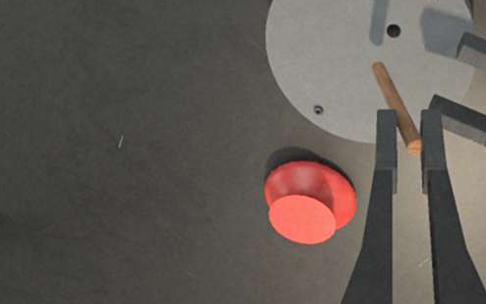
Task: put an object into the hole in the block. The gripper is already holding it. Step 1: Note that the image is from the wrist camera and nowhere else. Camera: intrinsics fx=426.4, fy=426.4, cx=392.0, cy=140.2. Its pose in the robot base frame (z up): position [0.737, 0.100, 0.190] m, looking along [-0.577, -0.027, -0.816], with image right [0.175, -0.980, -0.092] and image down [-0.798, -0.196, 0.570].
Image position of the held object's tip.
(377,67)

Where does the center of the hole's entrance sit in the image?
(393,31)

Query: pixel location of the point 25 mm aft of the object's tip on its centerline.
(392,97)

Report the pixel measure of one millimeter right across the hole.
2.5

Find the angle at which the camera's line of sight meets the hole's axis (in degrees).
21.1°

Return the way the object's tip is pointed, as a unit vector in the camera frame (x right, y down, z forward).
[-0.23, -0.56, 0.80]

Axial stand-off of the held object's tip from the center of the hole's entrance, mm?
8.5 mm

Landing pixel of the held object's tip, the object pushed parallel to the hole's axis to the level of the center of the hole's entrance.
(380,58)

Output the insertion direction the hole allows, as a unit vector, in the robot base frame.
[0.00, 0.00, -1.00]

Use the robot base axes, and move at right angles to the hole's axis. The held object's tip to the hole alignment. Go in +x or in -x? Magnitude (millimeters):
+x, 12.8 mm

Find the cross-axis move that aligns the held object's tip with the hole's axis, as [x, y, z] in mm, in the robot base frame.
[12.8, -3.4, 0.0]

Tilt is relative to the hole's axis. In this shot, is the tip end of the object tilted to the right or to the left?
It's tilted to the left.

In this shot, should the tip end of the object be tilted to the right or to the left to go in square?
It should be tilted to the right.

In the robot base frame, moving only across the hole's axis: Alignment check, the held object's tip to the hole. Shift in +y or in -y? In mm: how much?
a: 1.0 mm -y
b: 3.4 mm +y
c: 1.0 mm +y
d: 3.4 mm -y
d

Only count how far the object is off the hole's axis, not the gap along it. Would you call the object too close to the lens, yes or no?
No

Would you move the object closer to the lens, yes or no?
Yes

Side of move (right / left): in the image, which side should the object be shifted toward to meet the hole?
Right

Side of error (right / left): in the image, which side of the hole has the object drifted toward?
Left

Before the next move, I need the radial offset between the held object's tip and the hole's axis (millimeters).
13.2 mm
